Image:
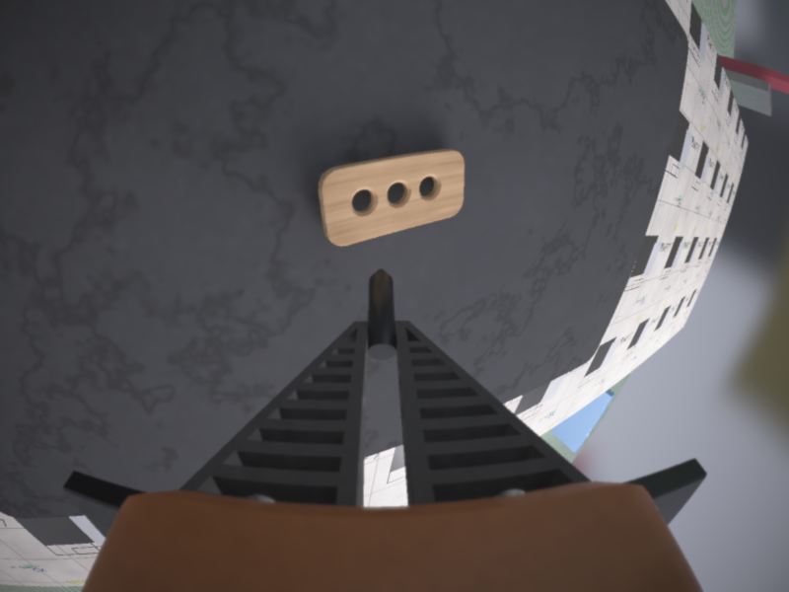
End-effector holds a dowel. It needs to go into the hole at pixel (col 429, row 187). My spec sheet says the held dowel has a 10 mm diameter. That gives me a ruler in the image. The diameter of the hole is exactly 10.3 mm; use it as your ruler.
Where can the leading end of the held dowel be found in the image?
(380, 271)
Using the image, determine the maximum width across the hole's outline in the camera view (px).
22 px
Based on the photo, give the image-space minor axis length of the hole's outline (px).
18 px
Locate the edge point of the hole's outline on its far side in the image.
(436, 193)
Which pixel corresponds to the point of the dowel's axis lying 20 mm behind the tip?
(381, 307)
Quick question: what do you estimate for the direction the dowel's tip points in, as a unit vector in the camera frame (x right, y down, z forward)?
[-0.04, -0.74, 0.67]
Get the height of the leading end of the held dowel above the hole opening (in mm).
11.5 mm
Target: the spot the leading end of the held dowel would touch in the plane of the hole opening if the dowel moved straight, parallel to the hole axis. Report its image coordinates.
(368, 260)
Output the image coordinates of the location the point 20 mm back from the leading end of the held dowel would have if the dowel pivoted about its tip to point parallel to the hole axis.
(405, 293)
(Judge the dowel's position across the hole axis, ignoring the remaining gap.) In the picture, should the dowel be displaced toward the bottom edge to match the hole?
No
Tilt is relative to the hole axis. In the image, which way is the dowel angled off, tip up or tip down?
Tip up
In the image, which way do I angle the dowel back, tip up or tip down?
Tip down
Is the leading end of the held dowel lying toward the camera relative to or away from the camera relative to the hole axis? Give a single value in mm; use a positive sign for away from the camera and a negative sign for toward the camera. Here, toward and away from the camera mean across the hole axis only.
-7.4
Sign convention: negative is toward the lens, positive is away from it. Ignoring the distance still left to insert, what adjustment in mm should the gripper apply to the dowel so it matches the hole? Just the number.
7.4
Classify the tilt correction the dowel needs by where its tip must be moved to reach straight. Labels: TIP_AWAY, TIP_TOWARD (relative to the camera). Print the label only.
TIP_TOWARD
